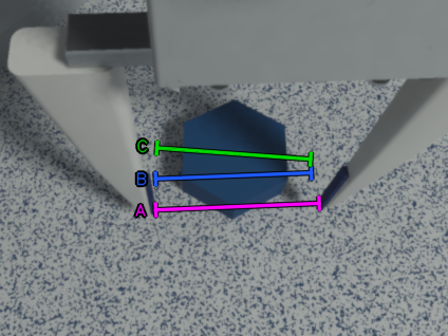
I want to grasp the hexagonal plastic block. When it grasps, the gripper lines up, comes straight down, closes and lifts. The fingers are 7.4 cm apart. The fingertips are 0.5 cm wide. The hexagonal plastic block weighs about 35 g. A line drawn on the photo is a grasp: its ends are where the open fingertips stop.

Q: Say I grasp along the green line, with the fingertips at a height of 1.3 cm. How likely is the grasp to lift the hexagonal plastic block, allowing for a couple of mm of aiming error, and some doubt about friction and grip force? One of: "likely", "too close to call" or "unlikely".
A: likely
